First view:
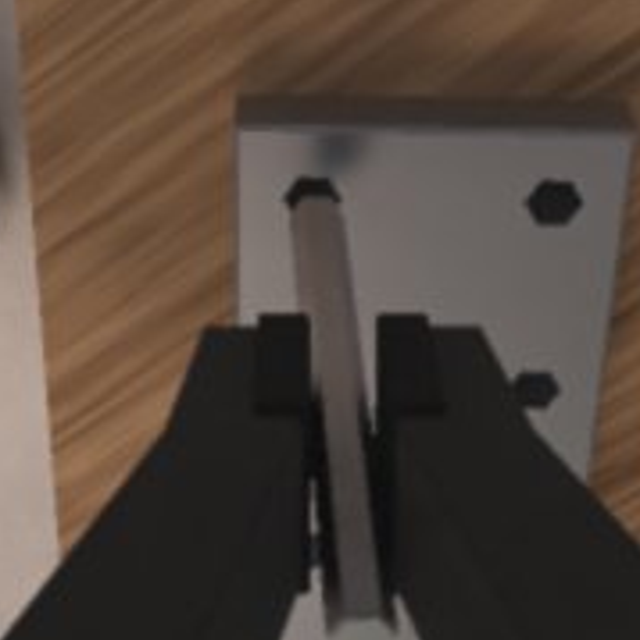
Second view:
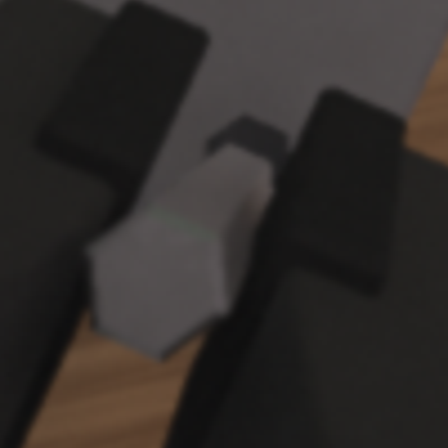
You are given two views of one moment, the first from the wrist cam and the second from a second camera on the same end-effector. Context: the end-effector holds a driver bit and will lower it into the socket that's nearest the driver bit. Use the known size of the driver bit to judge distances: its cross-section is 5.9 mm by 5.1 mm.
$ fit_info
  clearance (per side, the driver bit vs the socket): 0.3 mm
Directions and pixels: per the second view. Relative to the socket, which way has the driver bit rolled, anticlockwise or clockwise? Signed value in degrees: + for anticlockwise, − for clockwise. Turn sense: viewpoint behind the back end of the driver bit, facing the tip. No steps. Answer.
+1

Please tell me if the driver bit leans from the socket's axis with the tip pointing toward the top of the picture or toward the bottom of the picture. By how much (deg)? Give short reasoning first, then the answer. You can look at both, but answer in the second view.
Tip at (233, 188)
50 mm back along its center line: (170, 264)
If it were straight, that would be at (184, 409)
The difference has a component of 143.5 px toward the top of the picture
At about 24.28 px/mm, that's 143.5 / 24.28 = 5.9 mm
Its back end leans asin(5.9 / 50) = 7° that way, so its tip points toward the bottom of the picture
=> Down, 7 degrees

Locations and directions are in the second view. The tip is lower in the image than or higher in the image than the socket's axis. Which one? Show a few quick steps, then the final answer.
Tip at (233, 188), socket at (248, 162)
Gap along the axis ≈ 5.2 mm
Pushed straight in, it lands at (236, 174)
Its miss has a component of 12.3 px toward the bottom of the picture
Scale that way ≈ 14.6 px/mm
Offset = 12.3 / 14.6 = 0.8 mm
=> Lower

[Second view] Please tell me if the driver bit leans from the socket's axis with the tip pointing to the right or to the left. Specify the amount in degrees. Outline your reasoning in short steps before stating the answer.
Tip at (233, 188)
50 mm back along its center line: (170, 264)
If it were straight, that would be at (184, 409)
The difference has a component of 14.4 px to the left
At about 24.38 px/mm, that's 14.4 / 24.38 = 0.6 mm
Its back end leans asin(0.6 / 50) = 1° that way, so its tip points to the right
=> Right, 1 degree

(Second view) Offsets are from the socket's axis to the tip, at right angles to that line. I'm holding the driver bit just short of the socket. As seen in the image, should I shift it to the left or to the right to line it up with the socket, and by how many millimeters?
To the right, 0.8 mm

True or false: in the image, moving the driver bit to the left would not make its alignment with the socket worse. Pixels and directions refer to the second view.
False
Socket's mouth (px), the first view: (312, 199)
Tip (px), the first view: (316, 214)
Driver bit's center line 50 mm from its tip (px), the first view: (354, 565)
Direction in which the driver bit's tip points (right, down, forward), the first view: [-0.06, -0.58, 0.81]
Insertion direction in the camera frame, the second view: [-0.09, 0.02, 1.00]
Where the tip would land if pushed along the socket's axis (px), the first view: (315, 190)

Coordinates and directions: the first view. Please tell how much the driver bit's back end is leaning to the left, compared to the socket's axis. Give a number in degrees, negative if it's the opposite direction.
-3

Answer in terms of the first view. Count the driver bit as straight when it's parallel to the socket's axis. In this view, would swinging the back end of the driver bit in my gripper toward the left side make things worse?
No

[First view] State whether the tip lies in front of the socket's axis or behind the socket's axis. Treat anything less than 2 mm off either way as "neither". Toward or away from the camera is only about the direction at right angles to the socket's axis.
neither

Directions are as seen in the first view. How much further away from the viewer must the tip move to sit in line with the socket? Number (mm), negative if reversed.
+1.1
